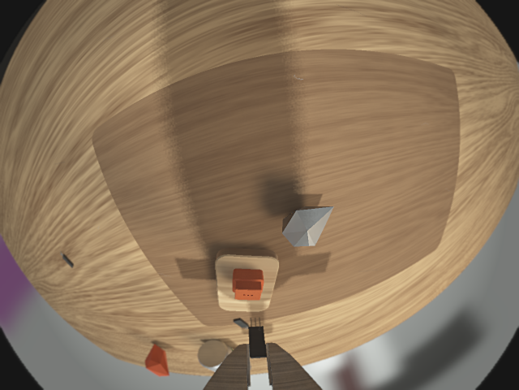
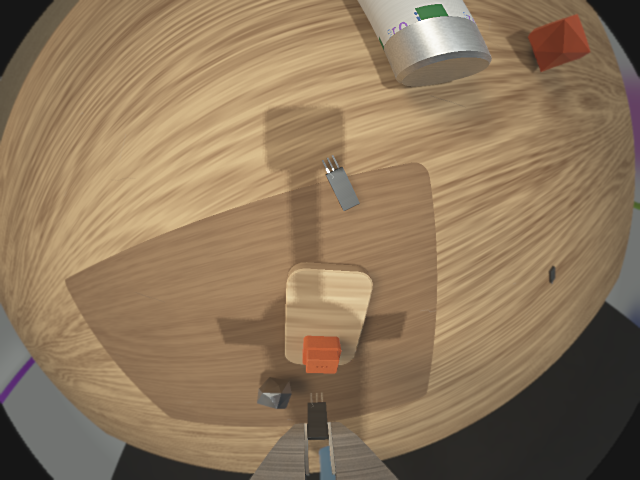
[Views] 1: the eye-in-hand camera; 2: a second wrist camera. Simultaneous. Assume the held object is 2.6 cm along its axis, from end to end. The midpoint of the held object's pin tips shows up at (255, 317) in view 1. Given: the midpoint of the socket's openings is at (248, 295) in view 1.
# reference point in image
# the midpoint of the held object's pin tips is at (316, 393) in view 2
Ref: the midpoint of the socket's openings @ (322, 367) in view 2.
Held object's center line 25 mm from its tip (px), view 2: (318, 436)
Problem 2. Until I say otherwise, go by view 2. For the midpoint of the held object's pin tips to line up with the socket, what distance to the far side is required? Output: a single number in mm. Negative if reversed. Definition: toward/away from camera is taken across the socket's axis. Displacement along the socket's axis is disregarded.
0.5
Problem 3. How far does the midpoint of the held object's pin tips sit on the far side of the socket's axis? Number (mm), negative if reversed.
-0.5
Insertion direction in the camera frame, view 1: [-0.06, -0.38, 0.92]
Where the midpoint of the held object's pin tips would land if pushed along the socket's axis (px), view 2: (315, 367)
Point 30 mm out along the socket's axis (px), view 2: (326, 414)
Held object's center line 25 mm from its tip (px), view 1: (258, 355)
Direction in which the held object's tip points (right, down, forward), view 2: [-0.03, -0.27, 0.96]
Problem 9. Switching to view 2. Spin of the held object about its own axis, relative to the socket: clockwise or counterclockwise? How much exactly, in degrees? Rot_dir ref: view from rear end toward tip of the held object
Can't tell exactly from this view: probably between 26.0 degrees clockwise and 12.0 degrees counterclockwise. A closer look or another angle would help.
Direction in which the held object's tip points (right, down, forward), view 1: [-0.08, -0.43, 0.90]
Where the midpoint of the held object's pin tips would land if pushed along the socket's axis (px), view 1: (253, 295)
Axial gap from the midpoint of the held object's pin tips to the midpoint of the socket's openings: 17.7 mm
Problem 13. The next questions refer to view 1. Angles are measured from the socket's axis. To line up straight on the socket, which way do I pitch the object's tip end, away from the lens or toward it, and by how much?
Away from the lens, 3.1°
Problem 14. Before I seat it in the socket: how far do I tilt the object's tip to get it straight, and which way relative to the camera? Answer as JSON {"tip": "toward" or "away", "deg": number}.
{"tip": "away", "deg": 3.1}
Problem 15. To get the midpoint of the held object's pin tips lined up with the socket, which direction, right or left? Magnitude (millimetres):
Left, 3.8 mm
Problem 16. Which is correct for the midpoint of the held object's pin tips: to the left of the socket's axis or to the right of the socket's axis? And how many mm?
Right, 3.8 mm
